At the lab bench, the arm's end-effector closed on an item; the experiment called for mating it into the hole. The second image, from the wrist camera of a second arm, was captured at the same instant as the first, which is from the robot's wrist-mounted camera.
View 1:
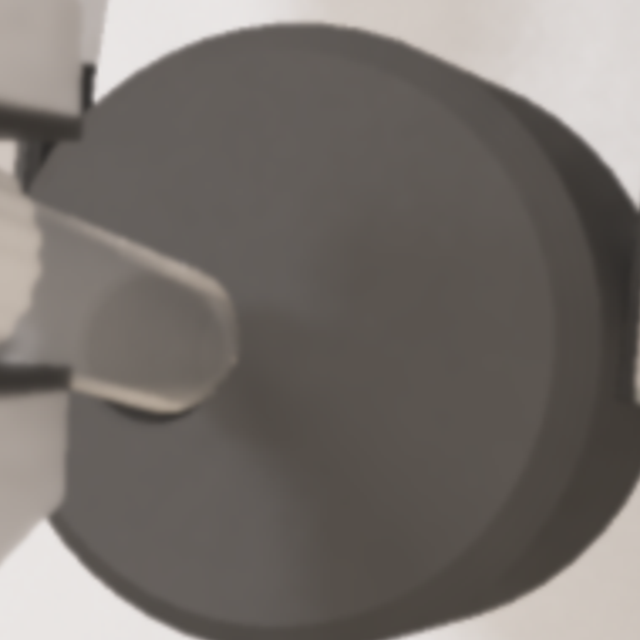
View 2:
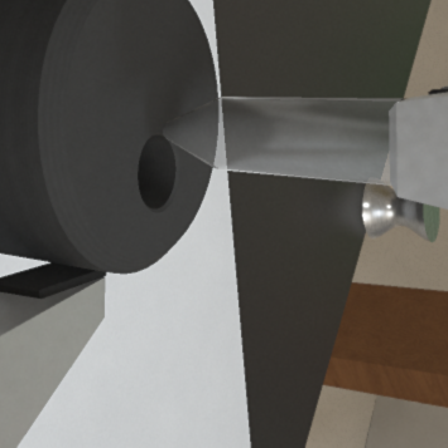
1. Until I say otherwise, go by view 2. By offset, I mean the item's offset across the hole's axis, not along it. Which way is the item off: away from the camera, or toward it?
toward
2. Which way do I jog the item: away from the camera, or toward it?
away
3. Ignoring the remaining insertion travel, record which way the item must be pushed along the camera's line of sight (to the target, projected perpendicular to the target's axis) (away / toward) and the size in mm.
Away, 0.8 mm
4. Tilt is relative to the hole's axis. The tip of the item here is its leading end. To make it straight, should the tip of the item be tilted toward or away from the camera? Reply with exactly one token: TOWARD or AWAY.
TOWARD
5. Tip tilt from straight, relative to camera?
6° away from the camera.
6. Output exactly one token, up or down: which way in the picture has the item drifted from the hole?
up
